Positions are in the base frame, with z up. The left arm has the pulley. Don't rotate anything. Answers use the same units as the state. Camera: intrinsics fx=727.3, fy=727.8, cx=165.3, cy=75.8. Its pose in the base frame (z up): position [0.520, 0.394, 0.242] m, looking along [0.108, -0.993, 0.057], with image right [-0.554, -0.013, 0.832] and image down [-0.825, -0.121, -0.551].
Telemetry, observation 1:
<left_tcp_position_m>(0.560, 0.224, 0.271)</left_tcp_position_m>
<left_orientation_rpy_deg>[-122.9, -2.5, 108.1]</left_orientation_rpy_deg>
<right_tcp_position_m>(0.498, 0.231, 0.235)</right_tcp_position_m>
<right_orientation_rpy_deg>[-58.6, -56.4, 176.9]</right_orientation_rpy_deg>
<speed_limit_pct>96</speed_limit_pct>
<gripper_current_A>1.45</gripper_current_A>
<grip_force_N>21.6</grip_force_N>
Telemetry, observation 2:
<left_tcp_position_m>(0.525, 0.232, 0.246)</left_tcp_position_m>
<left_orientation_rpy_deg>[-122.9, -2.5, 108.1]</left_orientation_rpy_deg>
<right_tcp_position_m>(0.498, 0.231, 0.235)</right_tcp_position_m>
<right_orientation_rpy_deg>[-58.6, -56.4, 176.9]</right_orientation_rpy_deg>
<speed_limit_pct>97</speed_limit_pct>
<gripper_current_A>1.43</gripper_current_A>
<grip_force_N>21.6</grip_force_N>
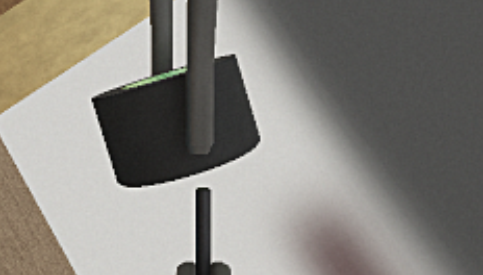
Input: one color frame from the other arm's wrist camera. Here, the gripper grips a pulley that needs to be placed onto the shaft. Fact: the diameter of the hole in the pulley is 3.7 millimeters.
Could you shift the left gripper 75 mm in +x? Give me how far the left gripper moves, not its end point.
(0.075, 0.000, 0.000)

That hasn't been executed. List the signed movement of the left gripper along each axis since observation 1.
(-0.035, 0.008, -0.025)

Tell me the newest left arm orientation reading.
[-122.9, -2.5, 108.1]
